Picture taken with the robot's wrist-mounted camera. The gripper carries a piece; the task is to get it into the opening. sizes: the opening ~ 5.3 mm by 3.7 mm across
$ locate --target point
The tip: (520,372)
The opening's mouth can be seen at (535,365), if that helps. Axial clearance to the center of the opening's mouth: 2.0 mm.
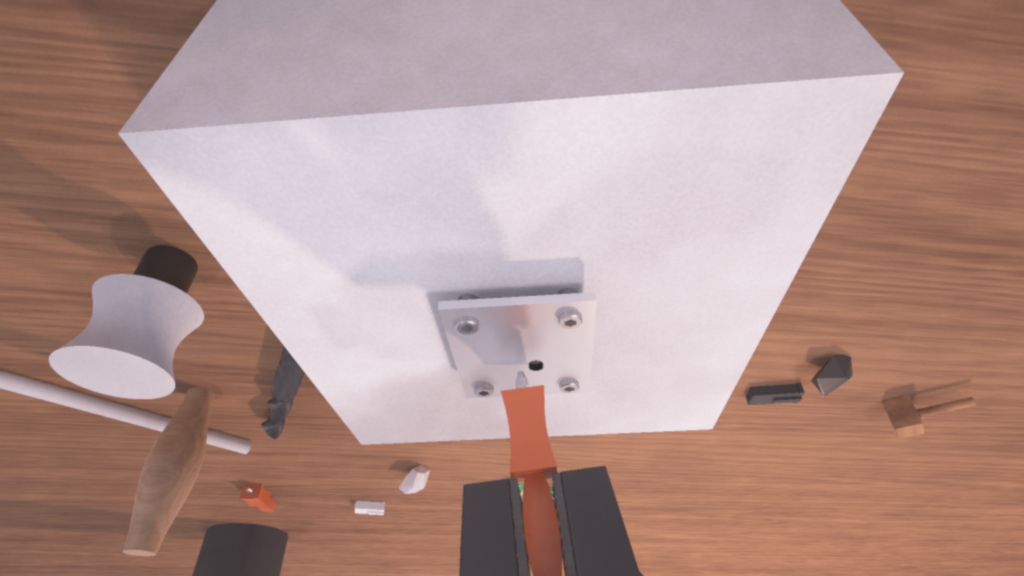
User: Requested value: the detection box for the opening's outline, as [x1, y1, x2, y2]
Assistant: [528, 360, 543, 371]
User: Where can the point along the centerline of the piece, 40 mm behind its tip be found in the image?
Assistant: (544,553)
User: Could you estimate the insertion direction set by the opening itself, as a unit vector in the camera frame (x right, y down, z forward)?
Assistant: [-0.01, -0.79, 0.62]
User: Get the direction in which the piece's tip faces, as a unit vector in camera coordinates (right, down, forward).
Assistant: [-0.12, -0.86, 0.50]
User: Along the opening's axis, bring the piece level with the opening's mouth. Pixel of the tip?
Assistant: (520,365)
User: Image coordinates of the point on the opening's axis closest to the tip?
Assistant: (536,373)
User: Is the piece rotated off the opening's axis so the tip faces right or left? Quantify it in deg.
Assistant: left, 5.7°
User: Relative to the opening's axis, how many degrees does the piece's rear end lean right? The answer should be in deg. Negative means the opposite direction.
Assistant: 5.7
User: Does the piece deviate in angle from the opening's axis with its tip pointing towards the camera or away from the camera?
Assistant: towards
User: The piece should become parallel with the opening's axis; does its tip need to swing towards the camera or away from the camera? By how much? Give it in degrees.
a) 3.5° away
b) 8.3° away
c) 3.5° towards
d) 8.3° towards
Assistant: b
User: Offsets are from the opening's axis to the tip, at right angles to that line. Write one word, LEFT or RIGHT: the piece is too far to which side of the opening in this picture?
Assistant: LEFT
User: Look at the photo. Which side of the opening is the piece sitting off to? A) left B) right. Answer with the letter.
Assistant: A
